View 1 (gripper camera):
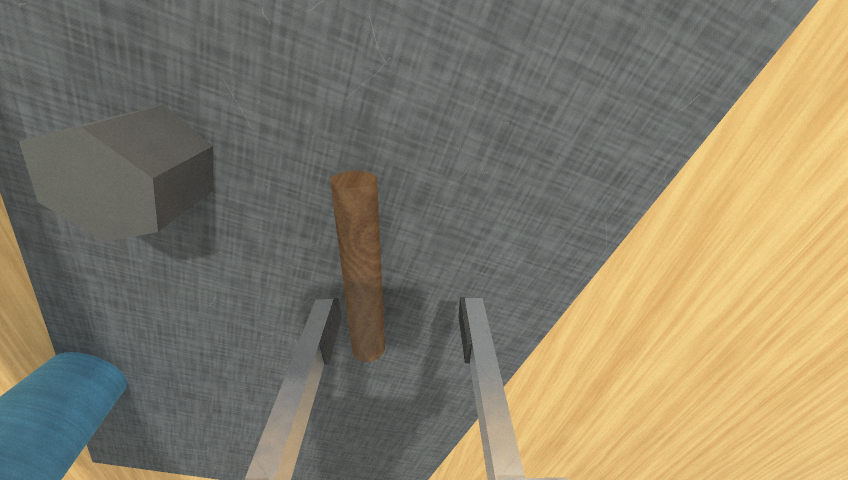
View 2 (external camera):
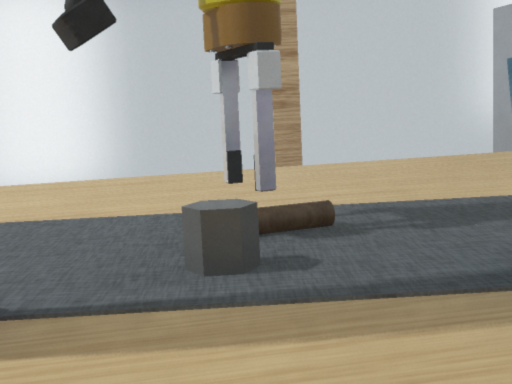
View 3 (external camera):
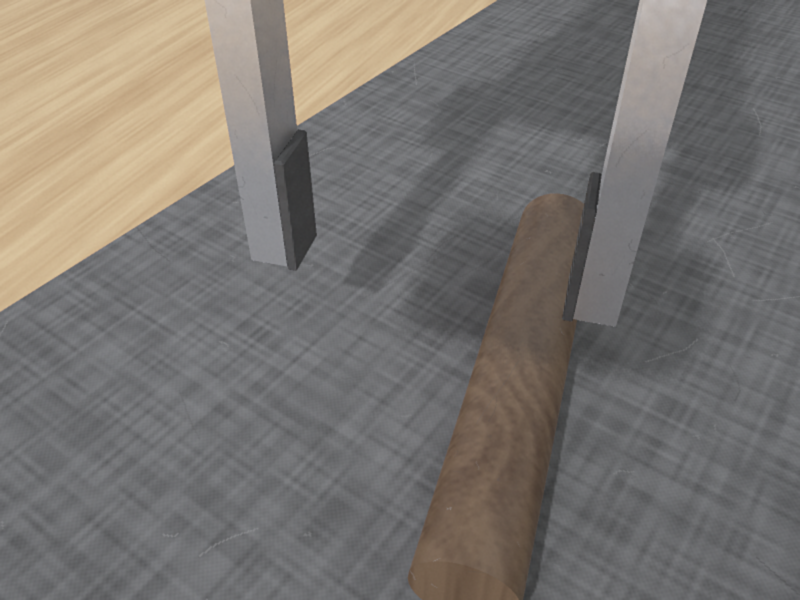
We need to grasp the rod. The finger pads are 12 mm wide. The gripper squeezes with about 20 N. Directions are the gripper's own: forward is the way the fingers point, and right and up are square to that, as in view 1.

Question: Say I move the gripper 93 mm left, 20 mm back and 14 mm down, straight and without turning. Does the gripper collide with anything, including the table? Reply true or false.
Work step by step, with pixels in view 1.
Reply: Path of the gripper's tip: (399, 306) to (179, 365)
Height above the table: 33 mm to 53 mm
Nothing is in the way.
Answer: false
